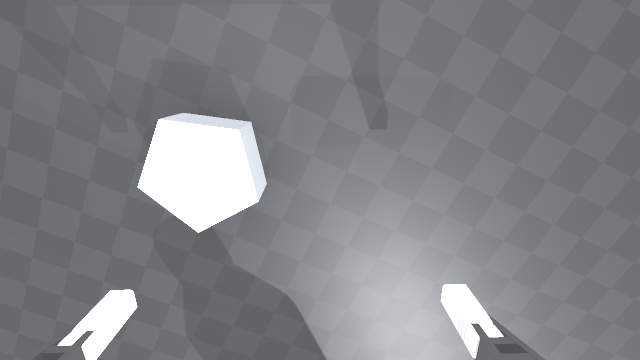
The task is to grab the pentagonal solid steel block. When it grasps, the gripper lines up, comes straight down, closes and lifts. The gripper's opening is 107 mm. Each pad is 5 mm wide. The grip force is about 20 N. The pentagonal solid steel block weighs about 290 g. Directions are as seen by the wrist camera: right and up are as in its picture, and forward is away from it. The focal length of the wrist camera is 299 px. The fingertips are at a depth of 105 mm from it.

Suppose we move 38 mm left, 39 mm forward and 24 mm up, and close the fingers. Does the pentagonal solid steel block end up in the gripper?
No

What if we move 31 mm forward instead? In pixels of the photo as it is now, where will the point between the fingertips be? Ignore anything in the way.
(296, 268)

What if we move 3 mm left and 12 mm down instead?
(280, 330)
